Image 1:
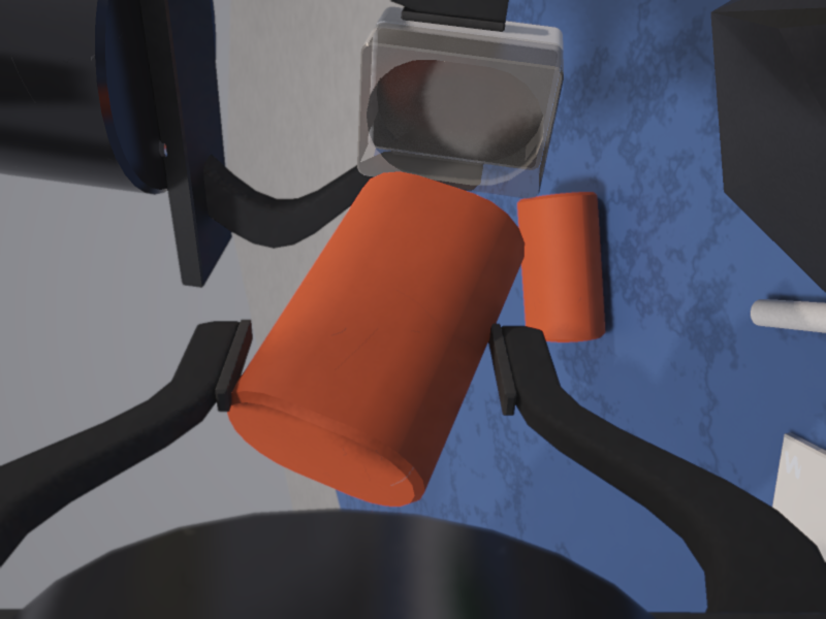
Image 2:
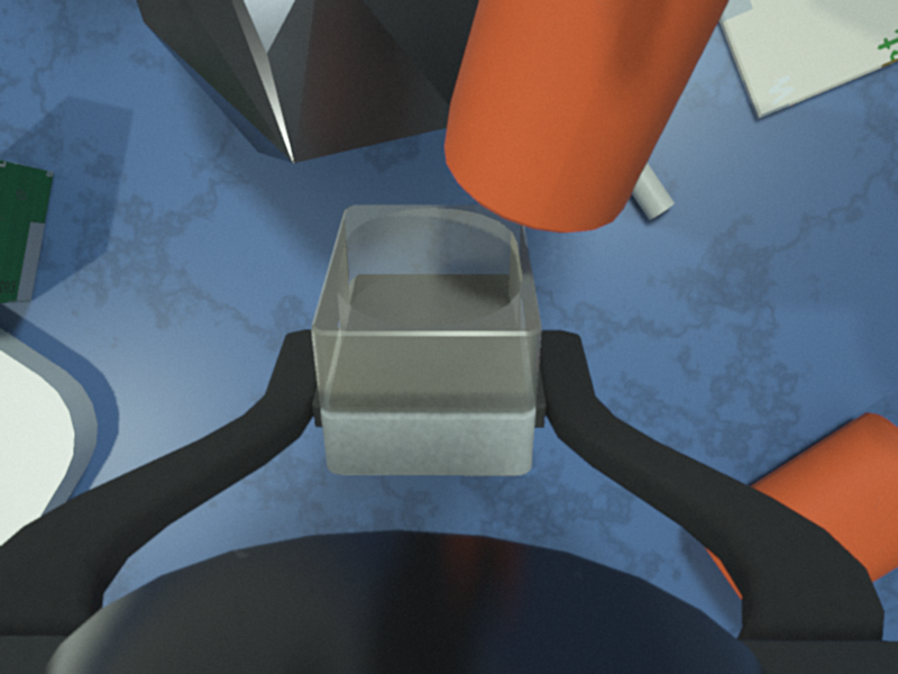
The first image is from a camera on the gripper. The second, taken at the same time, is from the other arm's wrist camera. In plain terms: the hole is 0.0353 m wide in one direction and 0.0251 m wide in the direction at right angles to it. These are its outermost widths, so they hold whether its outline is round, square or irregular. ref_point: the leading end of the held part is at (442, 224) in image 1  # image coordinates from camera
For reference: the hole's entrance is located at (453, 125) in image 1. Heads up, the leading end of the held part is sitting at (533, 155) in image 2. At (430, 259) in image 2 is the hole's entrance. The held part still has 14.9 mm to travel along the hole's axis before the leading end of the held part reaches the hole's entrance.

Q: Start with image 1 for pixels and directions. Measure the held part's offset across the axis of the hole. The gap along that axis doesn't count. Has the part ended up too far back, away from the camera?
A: Yes

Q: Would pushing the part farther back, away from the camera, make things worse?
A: Yes

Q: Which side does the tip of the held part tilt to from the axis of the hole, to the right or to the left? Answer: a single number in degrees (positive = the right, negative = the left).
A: 11

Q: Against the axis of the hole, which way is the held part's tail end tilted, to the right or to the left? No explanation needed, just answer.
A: left

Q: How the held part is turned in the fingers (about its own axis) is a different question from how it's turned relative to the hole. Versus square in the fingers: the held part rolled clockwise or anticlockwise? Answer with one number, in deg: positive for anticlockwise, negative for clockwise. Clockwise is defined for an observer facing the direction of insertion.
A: -1

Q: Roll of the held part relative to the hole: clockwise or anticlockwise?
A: clockwise

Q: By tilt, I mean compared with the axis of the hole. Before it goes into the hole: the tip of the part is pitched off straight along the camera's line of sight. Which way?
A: Toward the lens

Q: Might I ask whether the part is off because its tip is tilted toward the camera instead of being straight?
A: Yes

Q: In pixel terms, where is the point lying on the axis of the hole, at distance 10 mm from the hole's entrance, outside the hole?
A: (448, 148)

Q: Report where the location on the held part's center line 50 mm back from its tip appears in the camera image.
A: (327, 440)

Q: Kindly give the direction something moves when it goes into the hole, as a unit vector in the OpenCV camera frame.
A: [0.15, -0.62, 0.77]

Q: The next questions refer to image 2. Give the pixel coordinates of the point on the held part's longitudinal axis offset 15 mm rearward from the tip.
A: (573, 49)

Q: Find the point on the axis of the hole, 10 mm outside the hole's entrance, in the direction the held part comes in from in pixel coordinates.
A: (429, 192)

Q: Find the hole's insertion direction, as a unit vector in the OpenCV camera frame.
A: [0.00, 0.84, 0.54]

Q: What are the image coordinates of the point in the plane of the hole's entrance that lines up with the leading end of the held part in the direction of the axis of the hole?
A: (527, 256)

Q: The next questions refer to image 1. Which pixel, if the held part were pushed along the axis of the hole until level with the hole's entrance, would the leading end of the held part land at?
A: (450, 187)

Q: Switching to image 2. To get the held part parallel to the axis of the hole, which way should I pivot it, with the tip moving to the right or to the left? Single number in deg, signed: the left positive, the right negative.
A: -15
